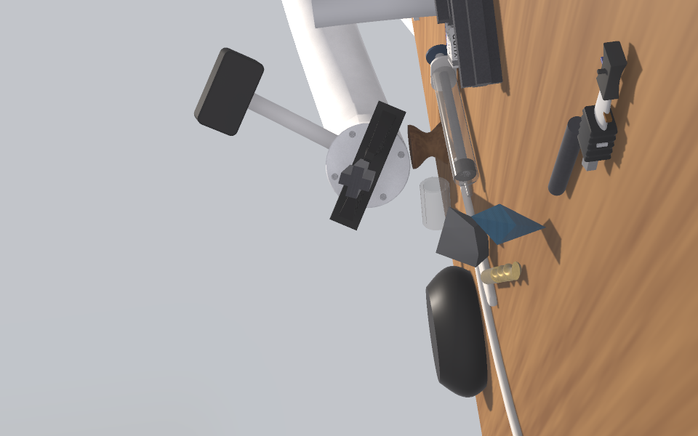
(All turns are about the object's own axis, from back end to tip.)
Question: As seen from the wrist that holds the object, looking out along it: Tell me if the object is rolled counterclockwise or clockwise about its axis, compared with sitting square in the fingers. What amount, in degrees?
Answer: clockwise, 8°
